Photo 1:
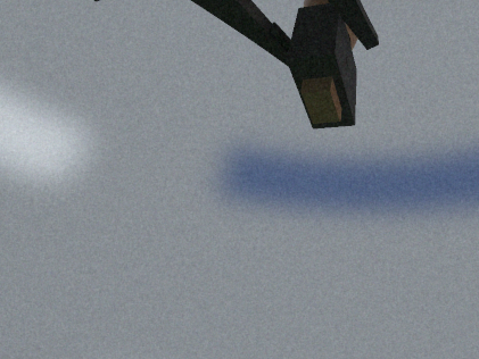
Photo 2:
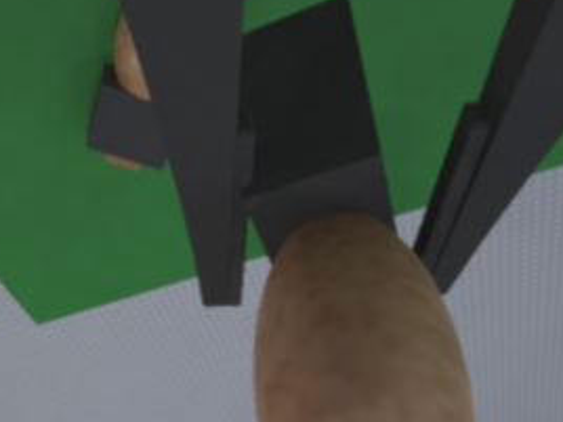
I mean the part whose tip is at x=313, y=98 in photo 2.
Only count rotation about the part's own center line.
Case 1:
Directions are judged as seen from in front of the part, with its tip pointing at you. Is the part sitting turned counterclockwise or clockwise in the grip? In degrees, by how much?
clockwise, 22 degrees
